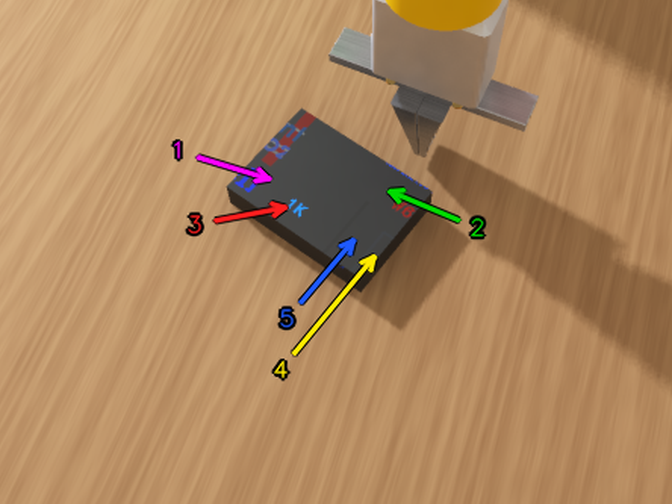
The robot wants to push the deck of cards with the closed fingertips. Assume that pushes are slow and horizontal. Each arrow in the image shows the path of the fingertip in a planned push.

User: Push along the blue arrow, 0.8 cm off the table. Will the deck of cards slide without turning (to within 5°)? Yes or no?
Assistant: No
